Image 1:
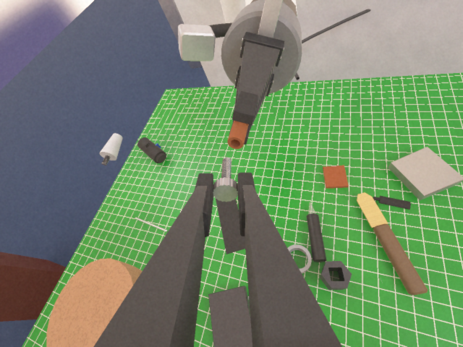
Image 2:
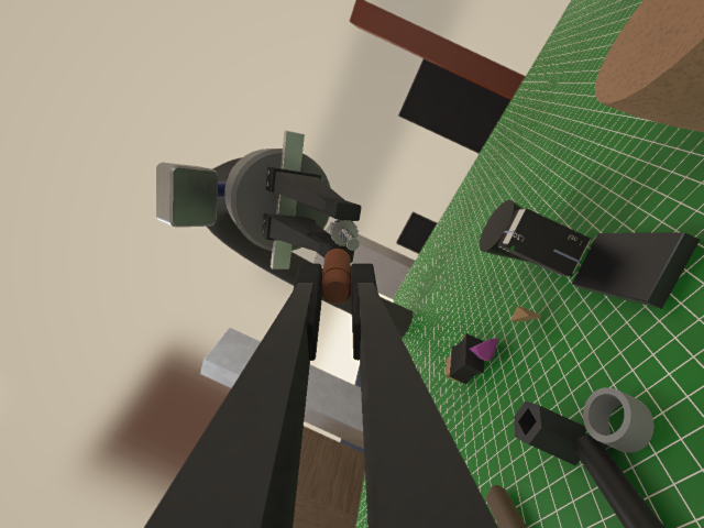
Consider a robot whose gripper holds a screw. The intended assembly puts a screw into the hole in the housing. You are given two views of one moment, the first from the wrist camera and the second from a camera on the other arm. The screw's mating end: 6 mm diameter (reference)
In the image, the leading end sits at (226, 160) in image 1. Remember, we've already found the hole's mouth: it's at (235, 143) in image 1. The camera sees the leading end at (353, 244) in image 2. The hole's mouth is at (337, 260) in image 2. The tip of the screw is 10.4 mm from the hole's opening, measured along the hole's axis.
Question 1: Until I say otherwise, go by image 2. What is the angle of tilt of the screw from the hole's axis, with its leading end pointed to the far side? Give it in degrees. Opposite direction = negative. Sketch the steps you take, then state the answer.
Leading end at (353, 244)
20 mm back along its center line: (345, 234)
If it were straight, that would be at (352, 228)
The difference has a component of 6.1 px to the far side
At about 1.84 px/mm, that's 6.1 / 1.84 = 3.3 mm
Its back end leans asin(3.3 / 20) = 9° that way, so its leading end points to the near side
Final answer: -9

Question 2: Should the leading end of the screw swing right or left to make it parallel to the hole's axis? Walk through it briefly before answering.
Leading end at (353, 244)
20 mm back along its center line: (345, 234)
If it were straight, that would be at (352, 228)
The difference has a component of 6.2 px left
At about 1.98 px/mm, that's 6.2 / 1.98 = 3.1 mm
Its back end leans asin(3.1 / 20) = 9° that way, so its leading end points right
Final answer: Left

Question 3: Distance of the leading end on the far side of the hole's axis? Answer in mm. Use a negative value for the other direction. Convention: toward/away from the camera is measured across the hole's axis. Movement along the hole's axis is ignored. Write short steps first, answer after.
Image 2: leading end at (353, 244), hole at (337, 260)
Image 1: leading end at (226, 160), hole at (235, 143)
Let g be the gap along the axis, d the offset away from image 2's camera, and s the offset to the right in image 2
s ≈ 6.9 mm
In image 2 it looks 7.3 mm out along the axis: 0.45 g - 0.89 d + 0.05 s = 7.3
In image 1 it looks 12.3 mm out along the axis: 0.69 g - 0.02 d + 0.72 s = 12.3
Solving: g = 10.6 mm, d = -2.5 mm
Final answer: -2.5

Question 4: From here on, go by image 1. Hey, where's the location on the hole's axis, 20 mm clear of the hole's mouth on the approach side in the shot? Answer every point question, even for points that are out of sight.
(229, 165)

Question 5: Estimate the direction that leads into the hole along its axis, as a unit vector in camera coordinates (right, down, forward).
[0.20, -0.75, 0.63]

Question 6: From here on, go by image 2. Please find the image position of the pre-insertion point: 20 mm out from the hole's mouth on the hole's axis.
(338, 241)

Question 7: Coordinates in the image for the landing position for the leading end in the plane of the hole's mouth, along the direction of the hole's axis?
(353, 254)

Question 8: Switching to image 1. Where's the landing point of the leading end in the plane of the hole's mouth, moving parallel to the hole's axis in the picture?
(230, 149)
